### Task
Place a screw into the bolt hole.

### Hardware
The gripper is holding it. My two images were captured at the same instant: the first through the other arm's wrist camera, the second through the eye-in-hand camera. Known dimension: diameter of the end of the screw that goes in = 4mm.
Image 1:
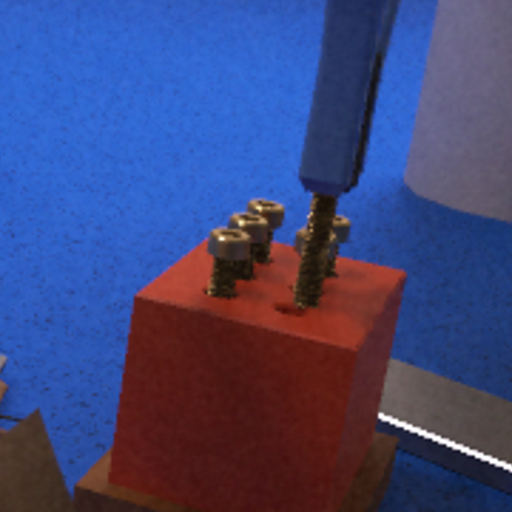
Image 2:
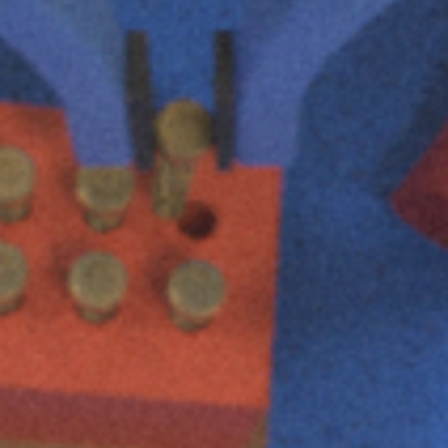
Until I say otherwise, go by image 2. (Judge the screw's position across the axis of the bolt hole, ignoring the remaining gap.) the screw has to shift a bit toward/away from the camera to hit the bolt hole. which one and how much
toward, 1 mm
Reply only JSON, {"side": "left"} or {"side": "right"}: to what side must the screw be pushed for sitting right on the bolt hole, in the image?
{"side": "right"}
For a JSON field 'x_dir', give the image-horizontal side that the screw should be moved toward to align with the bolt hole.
right
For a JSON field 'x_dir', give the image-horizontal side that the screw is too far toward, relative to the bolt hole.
left
